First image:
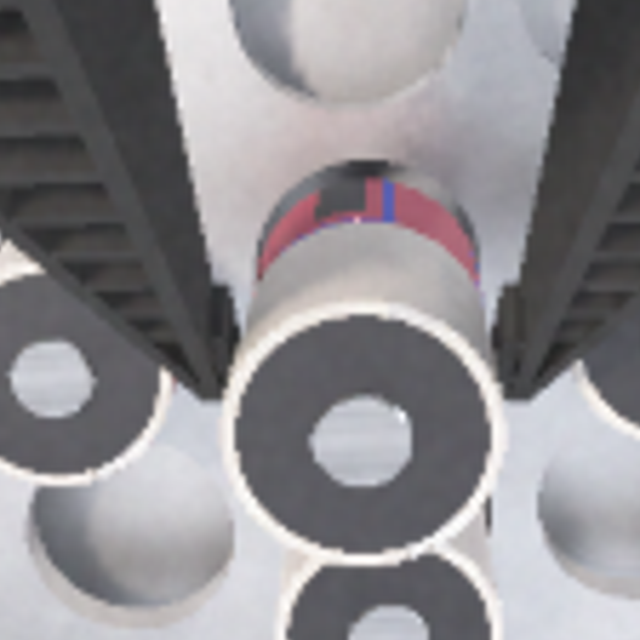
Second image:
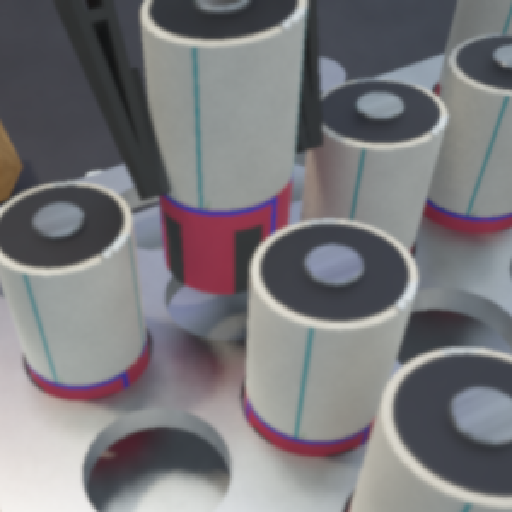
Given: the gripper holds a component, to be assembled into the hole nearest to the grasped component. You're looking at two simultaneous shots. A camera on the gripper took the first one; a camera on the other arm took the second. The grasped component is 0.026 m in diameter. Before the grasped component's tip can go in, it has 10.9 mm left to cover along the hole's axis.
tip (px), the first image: (368, 285)
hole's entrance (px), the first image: (368, 269)
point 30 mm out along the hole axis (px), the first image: (368, 343)
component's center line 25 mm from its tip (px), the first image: (365, 351)
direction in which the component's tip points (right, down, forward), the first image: [0.01, -0.45, 0.89]
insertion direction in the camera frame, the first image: [0.00, -0.45, 0.89]
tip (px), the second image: (225, 253)
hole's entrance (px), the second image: (226, 294)
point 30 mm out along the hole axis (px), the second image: (227, 177)
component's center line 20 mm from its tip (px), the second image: (224, 171)
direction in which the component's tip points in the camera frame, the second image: [0.09, 0.60, 0.79]
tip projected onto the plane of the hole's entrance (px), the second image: (224, 291)
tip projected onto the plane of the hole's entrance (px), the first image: (368, 261)
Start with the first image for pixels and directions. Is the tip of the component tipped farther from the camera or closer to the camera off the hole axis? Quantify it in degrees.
0°
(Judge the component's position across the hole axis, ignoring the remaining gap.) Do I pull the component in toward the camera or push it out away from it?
Push it out away from the camera, 1.1 mm.
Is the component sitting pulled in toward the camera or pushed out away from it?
Pulled in toward the camera, 1.1 mm.
